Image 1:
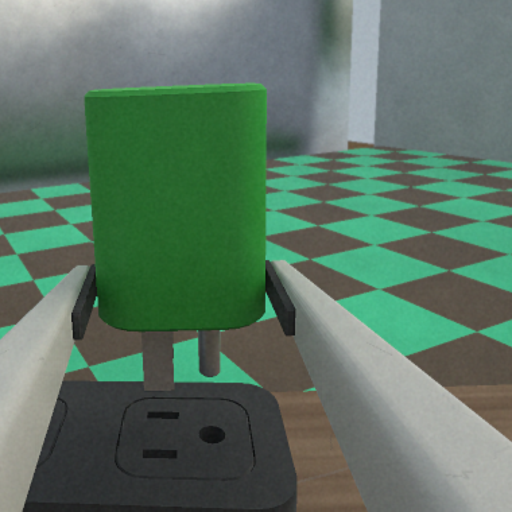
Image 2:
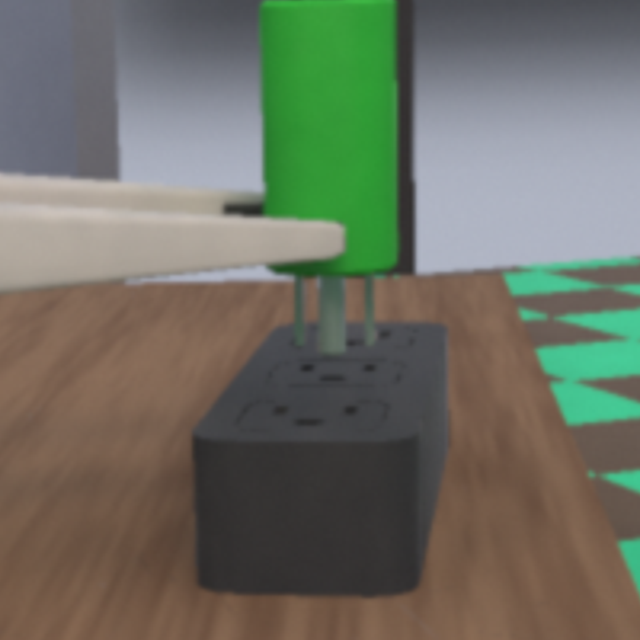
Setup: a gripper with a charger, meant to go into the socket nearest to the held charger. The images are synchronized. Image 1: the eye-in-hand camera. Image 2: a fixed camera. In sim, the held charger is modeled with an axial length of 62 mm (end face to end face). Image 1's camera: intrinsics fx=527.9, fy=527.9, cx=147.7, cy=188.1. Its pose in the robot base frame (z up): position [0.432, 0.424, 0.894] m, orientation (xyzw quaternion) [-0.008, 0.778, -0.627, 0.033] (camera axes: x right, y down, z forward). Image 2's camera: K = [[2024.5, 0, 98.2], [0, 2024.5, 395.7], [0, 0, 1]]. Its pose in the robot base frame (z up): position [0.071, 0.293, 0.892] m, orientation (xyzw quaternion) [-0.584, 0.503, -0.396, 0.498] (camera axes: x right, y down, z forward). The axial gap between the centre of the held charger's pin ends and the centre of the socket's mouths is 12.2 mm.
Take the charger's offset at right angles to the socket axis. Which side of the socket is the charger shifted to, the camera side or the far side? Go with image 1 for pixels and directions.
The far side, 4 mm.
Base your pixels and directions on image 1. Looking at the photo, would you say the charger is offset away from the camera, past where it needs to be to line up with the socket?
Yes
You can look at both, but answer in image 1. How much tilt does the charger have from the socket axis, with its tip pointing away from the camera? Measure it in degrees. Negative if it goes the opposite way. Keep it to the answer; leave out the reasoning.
0
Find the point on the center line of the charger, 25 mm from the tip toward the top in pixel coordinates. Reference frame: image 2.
(331, 210)
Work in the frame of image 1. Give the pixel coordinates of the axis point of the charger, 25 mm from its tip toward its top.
(179, 265)
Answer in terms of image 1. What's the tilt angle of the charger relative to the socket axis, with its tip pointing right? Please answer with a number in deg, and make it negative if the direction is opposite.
0
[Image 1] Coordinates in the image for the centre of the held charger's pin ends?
(183, 372)
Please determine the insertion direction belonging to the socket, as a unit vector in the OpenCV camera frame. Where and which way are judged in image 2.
[0.04, 0.98, 0.19]
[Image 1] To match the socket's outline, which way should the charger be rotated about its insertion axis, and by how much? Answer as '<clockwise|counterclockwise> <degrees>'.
clockwise 3
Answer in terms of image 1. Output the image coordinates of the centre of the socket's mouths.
(184, 433)
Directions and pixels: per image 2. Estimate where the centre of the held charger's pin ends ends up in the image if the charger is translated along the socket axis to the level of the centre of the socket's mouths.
(335, 415)
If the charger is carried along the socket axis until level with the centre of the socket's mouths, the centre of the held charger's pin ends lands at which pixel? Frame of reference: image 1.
(184, 421)
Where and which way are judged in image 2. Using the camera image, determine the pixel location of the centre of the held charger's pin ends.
(334, 349)
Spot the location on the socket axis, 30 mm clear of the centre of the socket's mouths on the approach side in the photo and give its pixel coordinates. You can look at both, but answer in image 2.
(309, 251)
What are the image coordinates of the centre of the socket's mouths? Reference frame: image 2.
(312, 415)
